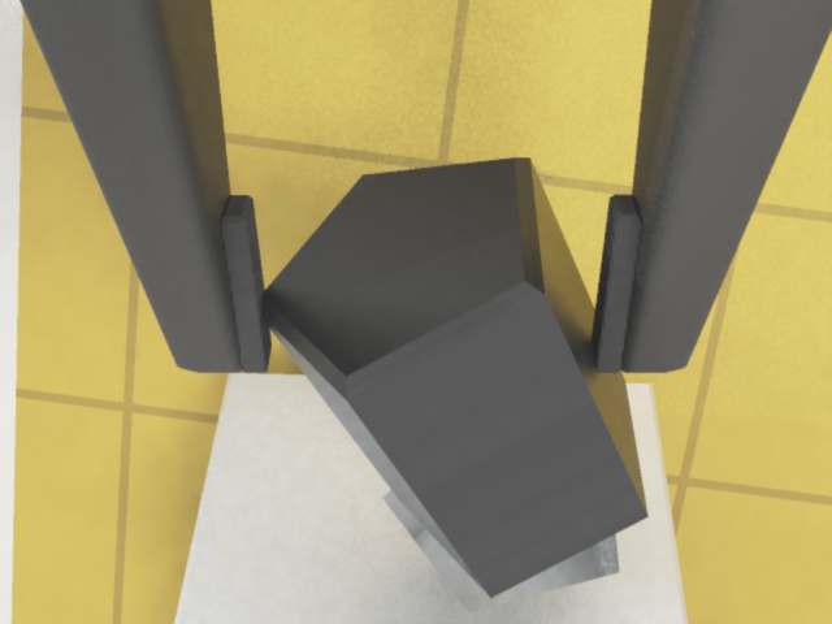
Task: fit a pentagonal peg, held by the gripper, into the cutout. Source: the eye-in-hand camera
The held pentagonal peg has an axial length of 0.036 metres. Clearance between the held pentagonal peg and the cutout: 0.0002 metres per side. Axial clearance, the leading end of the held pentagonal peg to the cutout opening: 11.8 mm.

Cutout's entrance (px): (509, 501)
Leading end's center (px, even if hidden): (529, 476)
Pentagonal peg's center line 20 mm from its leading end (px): (464, 364)
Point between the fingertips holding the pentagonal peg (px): (430, 361)
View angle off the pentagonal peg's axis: 38°
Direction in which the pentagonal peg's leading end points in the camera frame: [0.39, 0.65, 0.65]
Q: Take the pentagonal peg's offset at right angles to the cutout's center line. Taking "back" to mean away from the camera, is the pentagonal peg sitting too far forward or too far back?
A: too far forward
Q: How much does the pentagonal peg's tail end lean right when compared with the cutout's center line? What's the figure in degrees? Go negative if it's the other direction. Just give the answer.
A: -22
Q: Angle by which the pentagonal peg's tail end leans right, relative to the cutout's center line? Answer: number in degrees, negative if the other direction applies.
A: -22
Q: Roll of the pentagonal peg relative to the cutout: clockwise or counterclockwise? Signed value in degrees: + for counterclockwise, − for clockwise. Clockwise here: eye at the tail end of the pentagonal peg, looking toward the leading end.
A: 2
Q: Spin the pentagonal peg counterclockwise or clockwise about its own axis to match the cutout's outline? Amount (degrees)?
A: 2° clockwise
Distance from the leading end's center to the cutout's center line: 4.6 mm
